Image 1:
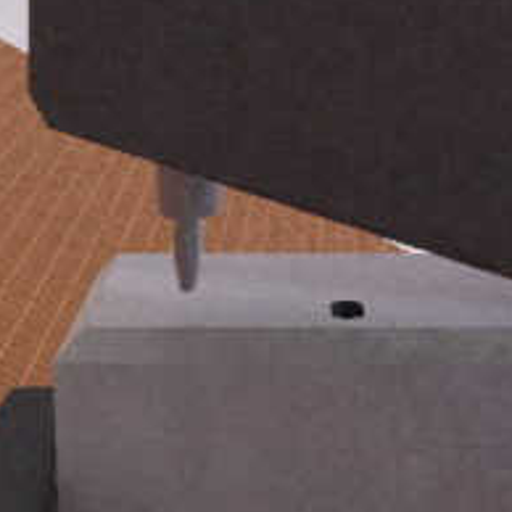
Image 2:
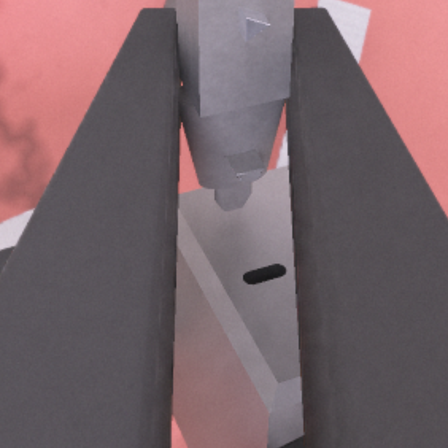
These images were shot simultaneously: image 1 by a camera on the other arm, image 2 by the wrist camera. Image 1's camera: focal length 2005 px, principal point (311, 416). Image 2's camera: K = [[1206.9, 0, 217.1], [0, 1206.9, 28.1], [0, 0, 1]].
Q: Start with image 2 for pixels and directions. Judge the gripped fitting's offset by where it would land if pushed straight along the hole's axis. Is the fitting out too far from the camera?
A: Yes

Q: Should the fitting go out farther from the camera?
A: No

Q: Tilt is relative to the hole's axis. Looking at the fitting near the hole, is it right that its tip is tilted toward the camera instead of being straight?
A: No

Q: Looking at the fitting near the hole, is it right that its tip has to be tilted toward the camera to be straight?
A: Yes

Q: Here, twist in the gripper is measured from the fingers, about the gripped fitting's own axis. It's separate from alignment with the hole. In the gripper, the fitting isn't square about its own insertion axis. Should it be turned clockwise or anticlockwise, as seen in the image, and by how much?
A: clockwise, 19°

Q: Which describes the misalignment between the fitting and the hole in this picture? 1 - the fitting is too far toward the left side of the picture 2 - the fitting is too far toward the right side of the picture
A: 1
